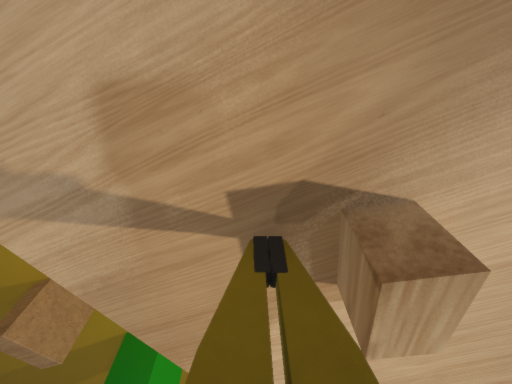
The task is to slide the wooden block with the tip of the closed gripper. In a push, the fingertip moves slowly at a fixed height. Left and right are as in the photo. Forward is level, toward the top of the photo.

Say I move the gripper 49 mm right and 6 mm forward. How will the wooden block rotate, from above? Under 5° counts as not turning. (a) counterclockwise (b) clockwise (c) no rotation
b
